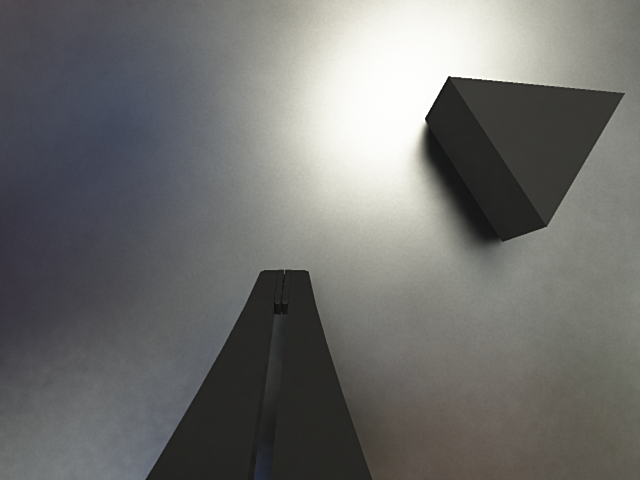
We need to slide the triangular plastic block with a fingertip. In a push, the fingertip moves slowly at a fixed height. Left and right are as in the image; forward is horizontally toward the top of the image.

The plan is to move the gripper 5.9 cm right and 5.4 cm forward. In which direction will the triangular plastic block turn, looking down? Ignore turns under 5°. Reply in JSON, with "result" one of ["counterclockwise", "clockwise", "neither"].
{"result": "clockwise"}

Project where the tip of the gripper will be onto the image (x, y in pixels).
[479, 98]

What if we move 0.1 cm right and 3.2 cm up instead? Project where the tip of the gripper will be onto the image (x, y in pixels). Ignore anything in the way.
[276, 264]

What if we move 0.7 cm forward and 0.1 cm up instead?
[285, 251]

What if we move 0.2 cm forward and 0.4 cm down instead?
[286, 268]
